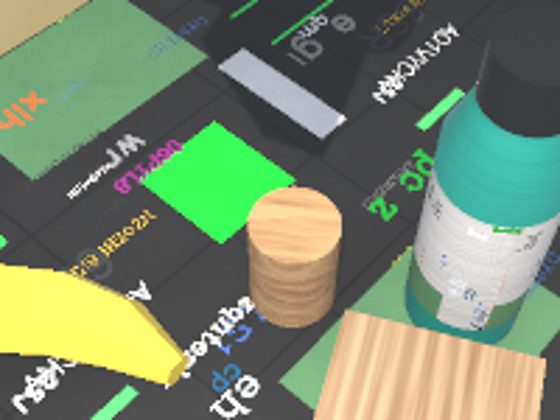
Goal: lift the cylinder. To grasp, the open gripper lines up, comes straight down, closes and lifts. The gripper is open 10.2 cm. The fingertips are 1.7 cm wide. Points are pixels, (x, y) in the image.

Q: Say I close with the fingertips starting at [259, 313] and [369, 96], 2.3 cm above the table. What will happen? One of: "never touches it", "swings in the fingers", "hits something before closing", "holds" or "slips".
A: holds
